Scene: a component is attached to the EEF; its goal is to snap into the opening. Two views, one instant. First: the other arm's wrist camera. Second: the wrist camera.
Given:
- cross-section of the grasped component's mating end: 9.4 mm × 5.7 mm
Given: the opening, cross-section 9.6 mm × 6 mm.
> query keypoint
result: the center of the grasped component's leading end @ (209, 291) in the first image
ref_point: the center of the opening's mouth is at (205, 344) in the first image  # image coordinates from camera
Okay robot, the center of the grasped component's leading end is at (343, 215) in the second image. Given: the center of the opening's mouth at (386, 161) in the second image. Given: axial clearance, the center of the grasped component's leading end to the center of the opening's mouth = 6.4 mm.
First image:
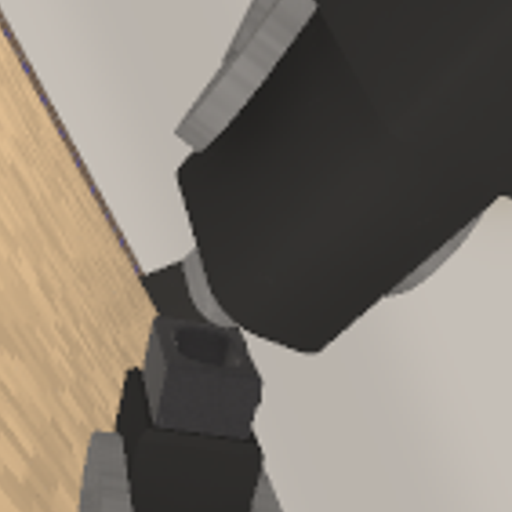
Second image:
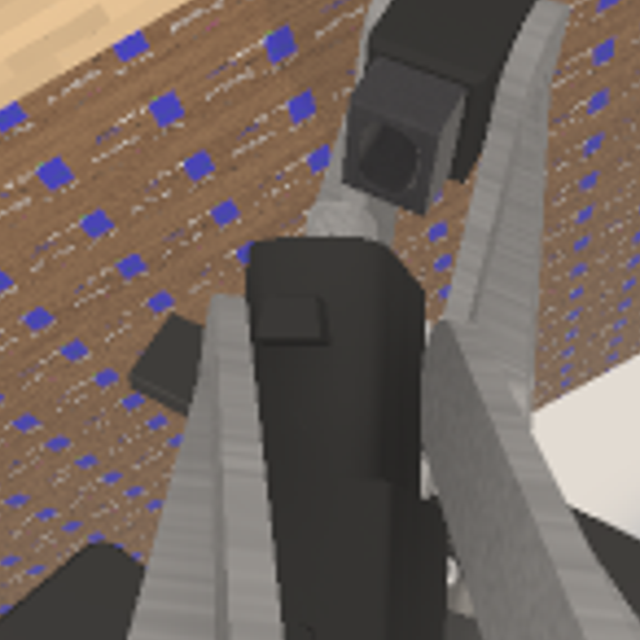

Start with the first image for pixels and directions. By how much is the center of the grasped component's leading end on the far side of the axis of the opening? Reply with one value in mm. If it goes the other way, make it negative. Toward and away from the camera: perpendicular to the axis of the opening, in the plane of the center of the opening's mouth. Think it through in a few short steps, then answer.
The first image: tip at (209, 291), opening at (205, 344)
The second image: tip at (343, 215), opening at (386, 161)
Let g be the gap along the axis, d the offset away from the first image's camera, and s the offset to the right in the first image
s ≈ -0.8 mm
In the first image it looks 5.0 mm out along the axis: 0.93 g + 0.36 d = 5.0
In the second image it looks 6.7 mm out along the axis: 0.79 g - 0.62 d - 0.02 s = 6.7
Solving: g = 6.4 mm, d = -2.6 mm
Answer: -2.6
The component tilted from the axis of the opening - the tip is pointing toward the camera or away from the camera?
away
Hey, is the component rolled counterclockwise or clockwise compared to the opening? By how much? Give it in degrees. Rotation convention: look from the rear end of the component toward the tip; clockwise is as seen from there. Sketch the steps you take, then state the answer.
Across its tip, its midline runs from (187, 283) to (231, 300)
Matched to the opening, that would run from (186, 278) to (232, 305)
So it's rolled about 15° counterclockwise
Answer: counterclockwise, 15 deg
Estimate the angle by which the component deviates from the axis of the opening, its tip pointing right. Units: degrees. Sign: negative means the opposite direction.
-27
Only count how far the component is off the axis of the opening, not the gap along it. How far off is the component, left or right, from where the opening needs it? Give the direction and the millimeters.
0.8 mm left
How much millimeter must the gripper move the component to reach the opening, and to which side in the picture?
0.8 mm to the right
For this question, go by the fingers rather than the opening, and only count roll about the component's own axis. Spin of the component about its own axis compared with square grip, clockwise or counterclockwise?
counterclockwise
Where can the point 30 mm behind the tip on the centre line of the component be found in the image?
(449, 47)
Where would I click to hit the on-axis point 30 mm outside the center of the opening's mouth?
(276, 40)
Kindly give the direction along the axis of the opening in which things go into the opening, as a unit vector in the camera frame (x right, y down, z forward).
[-0.14, 0.92, 0.36]
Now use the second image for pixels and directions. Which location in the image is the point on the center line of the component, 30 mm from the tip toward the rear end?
(327, 534)
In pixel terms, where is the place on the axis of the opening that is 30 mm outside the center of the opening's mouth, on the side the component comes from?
(236, 397)
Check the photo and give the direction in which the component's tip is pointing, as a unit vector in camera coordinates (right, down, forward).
[0.10, -0.94, 0.32]
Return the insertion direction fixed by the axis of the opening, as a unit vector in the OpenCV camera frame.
[0.53, -0.69, 0.50]
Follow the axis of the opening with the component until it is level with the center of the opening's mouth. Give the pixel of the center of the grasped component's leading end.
(371, 171)
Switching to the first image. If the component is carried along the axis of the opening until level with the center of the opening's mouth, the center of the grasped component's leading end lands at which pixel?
(196, 352)
